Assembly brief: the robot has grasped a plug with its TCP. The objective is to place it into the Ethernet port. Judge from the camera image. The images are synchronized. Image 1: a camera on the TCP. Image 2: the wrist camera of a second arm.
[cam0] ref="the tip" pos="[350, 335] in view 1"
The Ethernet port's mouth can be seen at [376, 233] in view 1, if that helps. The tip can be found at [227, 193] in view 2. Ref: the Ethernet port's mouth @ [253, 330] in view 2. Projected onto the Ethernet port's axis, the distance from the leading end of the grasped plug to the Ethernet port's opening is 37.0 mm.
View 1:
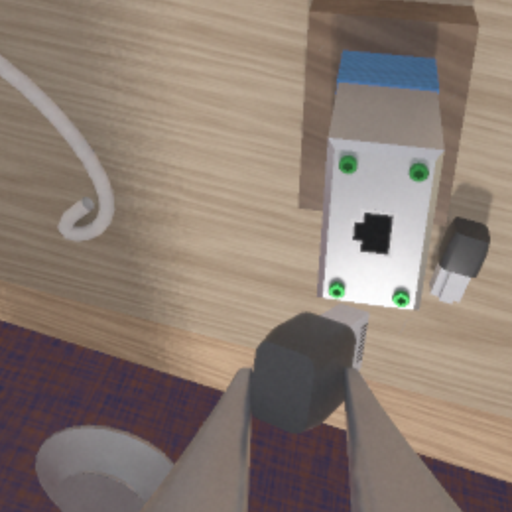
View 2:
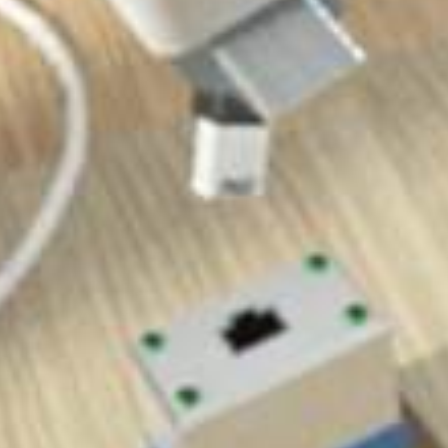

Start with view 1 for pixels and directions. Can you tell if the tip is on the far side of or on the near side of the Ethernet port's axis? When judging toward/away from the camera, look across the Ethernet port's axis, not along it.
near side
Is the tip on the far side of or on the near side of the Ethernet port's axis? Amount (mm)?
near side, 2 mm
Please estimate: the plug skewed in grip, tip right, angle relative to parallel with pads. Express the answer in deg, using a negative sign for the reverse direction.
+26.8
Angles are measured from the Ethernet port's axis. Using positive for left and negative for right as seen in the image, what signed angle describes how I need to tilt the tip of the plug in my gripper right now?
19.2°
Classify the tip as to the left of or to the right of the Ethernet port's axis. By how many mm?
left, 4 mm
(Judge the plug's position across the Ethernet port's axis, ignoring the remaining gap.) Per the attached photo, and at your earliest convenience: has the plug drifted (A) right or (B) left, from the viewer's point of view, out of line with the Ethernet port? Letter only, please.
B
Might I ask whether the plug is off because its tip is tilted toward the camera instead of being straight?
No
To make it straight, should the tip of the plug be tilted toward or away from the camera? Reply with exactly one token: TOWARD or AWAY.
TOWARD
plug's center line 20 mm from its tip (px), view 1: [310, 364]
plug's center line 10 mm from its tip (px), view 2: [232, 143]
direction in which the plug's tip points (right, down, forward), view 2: [-0.13, 0.90, 0.43]
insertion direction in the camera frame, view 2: [0.08, 0.56, 0.83]
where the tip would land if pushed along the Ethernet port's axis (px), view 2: [250, 314]
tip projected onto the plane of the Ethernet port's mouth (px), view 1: [359, 226]
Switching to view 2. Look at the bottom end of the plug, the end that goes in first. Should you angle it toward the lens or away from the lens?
away
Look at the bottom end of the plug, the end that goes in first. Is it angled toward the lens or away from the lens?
toward
